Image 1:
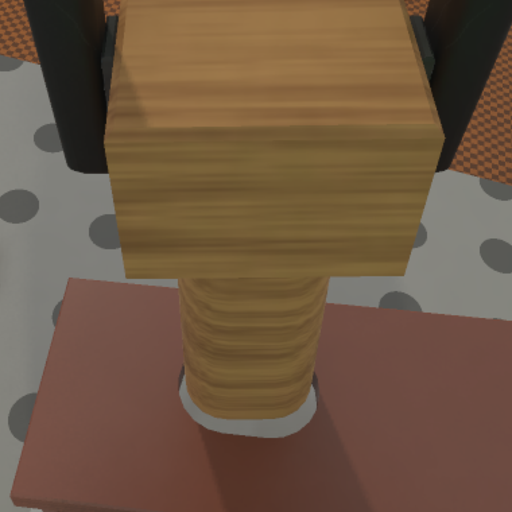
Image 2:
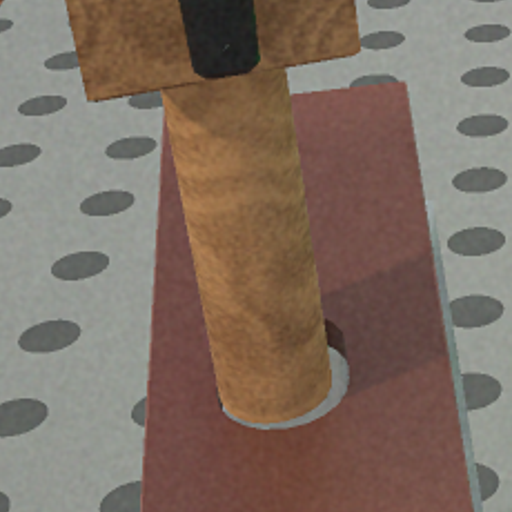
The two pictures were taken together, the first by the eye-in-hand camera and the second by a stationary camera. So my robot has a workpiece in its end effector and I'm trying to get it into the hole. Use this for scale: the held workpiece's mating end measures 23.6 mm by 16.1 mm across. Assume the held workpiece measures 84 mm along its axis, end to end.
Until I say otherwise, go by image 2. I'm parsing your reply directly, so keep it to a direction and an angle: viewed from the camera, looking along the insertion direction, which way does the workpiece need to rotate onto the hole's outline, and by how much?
clockwise 7°
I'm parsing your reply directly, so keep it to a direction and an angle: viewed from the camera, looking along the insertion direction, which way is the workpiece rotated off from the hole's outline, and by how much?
counterclockwise 7°
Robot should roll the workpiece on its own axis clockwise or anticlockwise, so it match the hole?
clockwise
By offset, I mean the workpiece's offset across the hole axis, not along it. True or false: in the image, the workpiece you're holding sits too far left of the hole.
True
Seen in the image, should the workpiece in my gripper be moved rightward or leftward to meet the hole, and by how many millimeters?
Rightward, 1.4 mm
